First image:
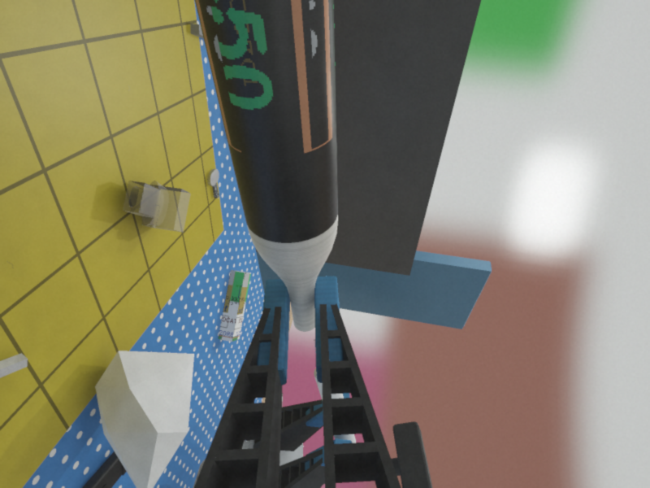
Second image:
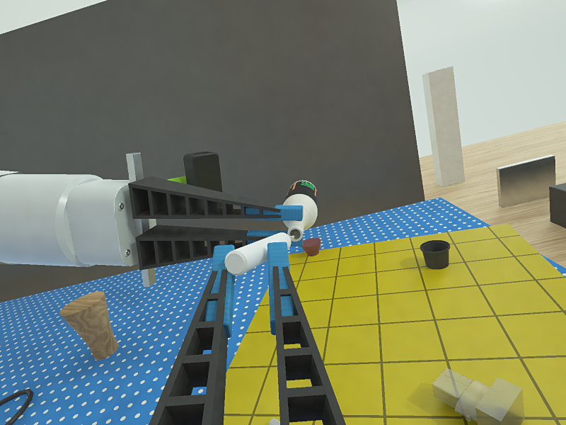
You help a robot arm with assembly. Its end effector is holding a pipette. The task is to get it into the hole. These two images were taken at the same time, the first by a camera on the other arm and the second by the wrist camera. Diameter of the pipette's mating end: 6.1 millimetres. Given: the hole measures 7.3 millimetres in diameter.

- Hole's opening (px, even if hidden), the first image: (305, 322)
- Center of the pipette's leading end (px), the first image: (315, 339)
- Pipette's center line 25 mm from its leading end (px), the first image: (326, 379)
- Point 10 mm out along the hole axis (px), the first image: (307, 335)
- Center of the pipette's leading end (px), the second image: (293, 236)
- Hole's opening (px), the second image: (295, 234)
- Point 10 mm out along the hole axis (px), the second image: (294, 239)
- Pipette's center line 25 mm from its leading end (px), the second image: (278, 243)
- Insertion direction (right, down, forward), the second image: [0.10, -0.26, 0.96]
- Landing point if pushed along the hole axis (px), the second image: (295, 229)
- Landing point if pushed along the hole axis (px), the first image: (313, 321)
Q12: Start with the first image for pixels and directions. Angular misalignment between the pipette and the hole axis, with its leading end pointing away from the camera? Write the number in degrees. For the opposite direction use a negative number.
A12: +16
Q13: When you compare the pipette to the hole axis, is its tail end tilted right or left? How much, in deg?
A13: 8° right
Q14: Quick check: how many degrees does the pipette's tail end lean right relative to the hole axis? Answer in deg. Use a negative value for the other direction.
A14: +8
